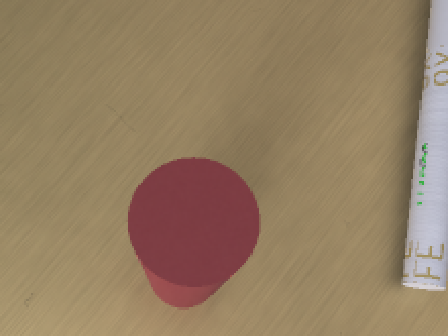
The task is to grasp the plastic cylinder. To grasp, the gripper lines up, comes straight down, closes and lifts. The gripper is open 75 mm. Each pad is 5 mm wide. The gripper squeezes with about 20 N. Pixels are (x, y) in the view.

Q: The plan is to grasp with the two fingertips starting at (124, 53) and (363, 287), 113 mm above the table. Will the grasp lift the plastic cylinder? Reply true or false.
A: false
